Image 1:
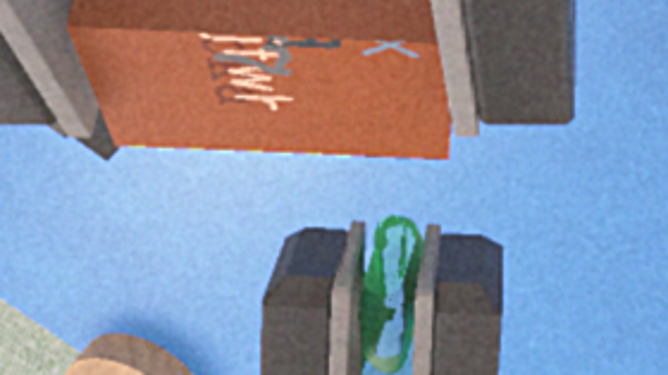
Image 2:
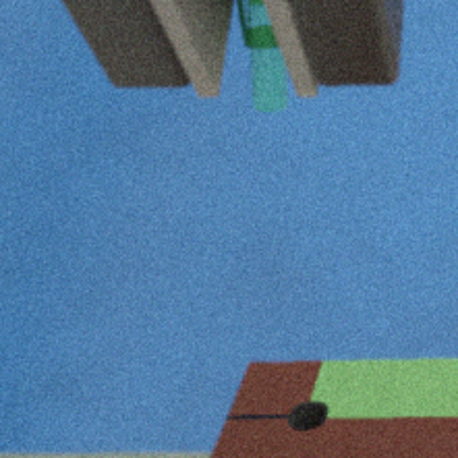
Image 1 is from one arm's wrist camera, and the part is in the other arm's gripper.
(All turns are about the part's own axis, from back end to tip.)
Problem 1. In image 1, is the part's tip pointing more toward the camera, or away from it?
toward
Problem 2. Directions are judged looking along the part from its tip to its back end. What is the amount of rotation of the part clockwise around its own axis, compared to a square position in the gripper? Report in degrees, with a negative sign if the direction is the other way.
12
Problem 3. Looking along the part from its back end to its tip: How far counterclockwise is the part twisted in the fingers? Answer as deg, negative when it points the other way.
12
